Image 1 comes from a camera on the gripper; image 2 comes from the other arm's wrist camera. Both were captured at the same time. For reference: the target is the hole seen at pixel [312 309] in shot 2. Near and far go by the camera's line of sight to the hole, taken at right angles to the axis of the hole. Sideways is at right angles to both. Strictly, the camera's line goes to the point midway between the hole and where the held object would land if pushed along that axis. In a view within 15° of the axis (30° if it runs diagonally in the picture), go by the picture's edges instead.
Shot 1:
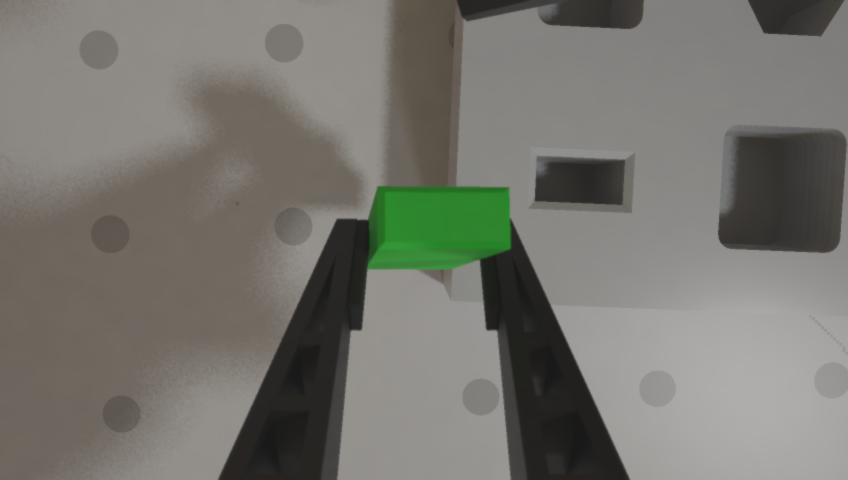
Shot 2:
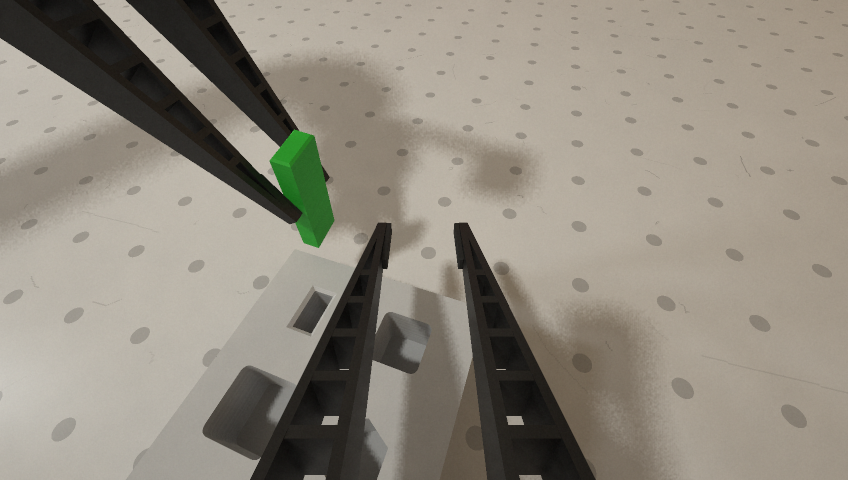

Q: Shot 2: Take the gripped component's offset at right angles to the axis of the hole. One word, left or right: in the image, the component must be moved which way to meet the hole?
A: left
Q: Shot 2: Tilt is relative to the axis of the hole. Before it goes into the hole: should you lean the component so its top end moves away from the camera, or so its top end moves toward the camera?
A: away
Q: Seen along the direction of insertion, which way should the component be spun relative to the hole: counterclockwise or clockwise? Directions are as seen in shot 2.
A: It should be spun clockwise.
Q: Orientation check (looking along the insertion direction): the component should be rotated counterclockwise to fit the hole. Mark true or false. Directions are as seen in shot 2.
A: False
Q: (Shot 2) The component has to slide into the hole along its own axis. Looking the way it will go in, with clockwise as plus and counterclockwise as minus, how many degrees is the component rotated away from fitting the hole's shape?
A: -3°
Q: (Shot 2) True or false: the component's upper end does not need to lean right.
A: true
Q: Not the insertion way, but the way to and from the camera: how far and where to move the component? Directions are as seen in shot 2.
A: 32 mm closer to the camera
